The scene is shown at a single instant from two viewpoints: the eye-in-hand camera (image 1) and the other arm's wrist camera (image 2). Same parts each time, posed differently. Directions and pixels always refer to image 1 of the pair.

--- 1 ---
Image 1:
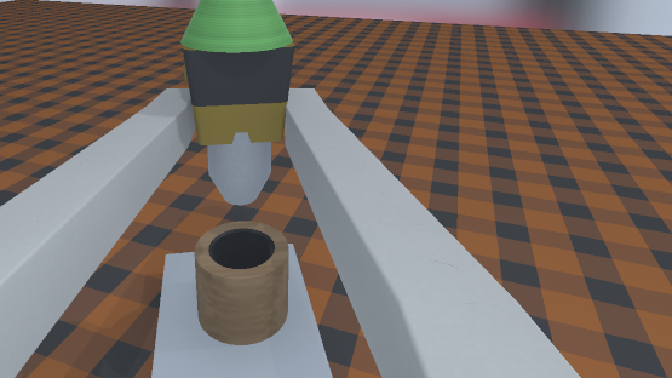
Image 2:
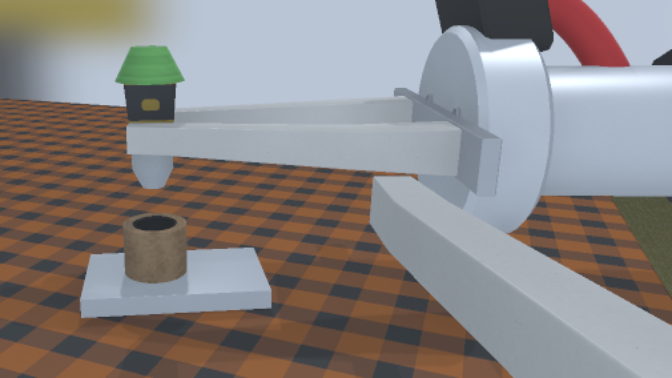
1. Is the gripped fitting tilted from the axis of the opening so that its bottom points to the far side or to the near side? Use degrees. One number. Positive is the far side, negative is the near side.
0

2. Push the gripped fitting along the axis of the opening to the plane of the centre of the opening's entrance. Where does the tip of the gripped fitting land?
(241, 247)

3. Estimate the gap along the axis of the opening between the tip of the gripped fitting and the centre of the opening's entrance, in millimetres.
16.5 mm

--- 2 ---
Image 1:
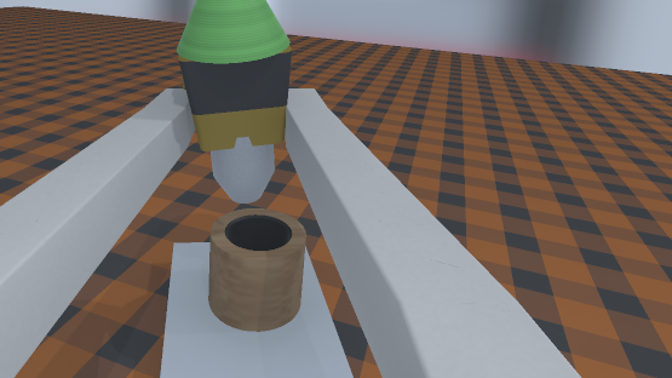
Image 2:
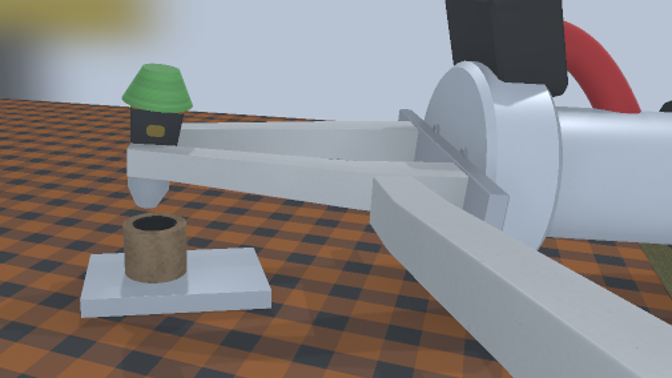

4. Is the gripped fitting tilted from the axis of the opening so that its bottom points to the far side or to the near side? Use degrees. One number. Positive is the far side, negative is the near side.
8

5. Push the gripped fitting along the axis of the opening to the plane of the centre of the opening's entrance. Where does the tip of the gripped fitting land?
(244, 226)

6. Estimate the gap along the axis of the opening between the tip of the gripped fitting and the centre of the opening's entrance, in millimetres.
10.1 mm

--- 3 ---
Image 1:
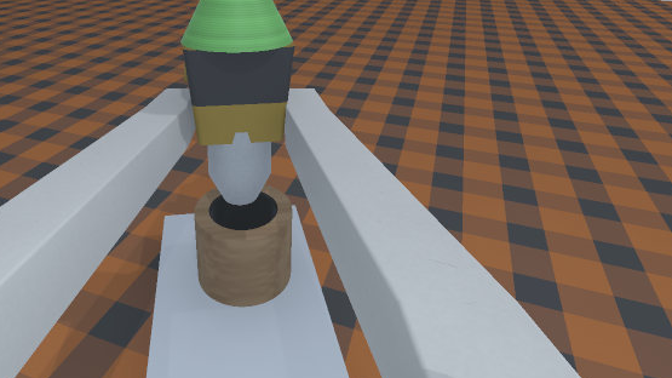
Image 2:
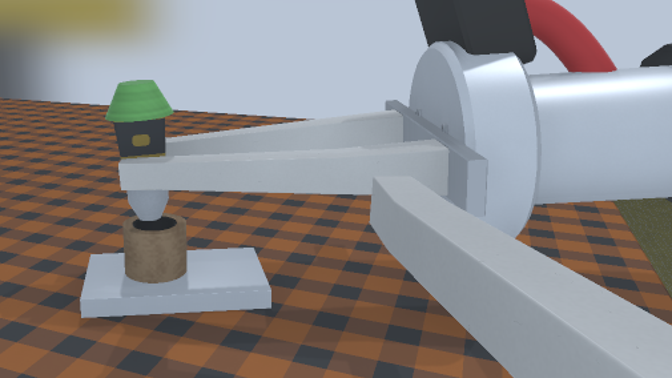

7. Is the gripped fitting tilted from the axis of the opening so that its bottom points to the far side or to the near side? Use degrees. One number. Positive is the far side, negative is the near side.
-4

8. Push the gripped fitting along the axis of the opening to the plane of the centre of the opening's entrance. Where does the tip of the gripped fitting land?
(240, 205)

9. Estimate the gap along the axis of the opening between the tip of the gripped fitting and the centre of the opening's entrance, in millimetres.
2.8 mm

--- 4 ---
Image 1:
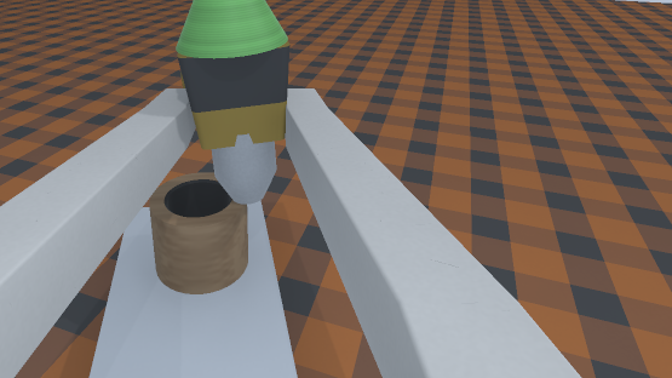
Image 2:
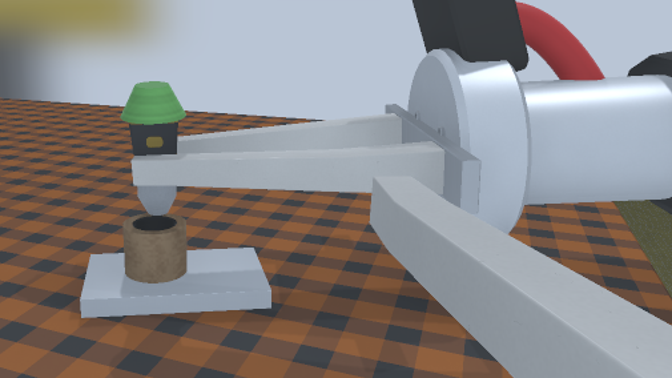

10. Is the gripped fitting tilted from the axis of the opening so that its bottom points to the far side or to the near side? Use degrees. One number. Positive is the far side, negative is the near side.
-1

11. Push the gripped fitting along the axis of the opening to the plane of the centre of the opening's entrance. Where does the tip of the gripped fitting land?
(248, 196)

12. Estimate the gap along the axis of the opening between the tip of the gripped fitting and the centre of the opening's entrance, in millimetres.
0.5 mm

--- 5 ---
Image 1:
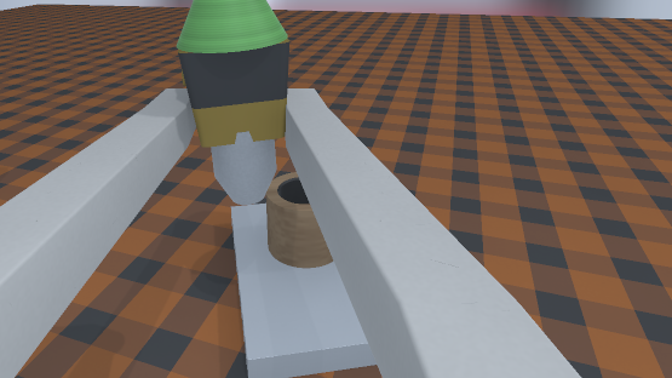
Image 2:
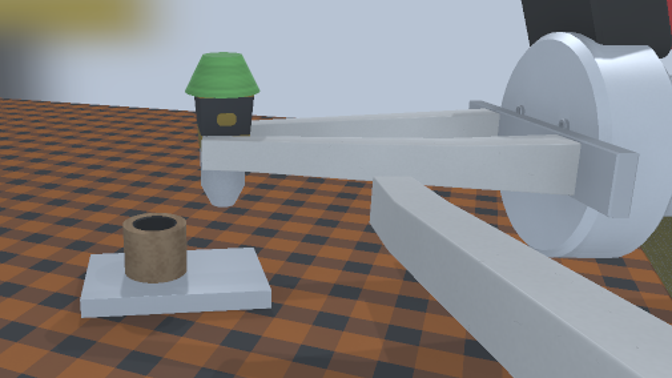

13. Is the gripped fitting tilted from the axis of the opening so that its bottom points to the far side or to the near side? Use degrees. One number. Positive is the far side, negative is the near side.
0

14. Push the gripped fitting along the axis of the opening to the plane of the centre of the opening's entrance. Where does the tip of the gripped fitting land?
(250, 243)

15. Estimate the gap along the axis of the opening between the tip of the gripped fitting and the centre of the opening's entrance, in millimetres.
15.0 mm

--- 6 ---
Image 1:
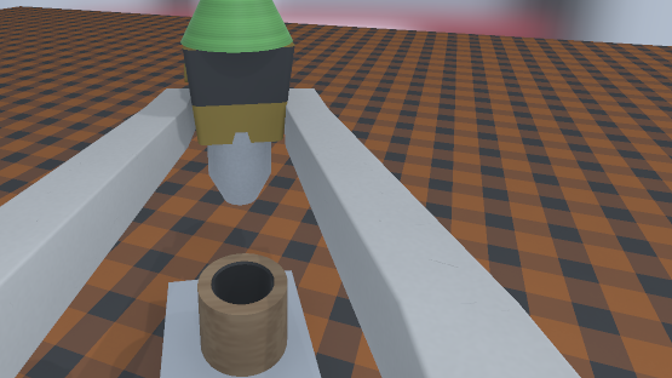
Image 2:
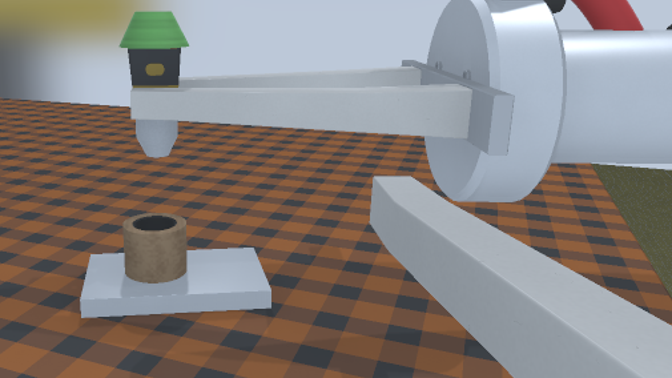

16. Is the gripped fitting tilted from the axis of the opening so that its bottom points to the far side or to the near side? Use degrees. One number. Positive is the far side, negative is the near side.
0

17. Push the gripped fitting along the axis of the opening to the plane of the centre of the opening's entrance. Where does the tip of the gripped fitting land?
(242, 286)

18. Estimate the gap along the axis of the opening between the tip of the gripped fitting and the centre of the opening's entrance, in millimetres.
29.9 mm
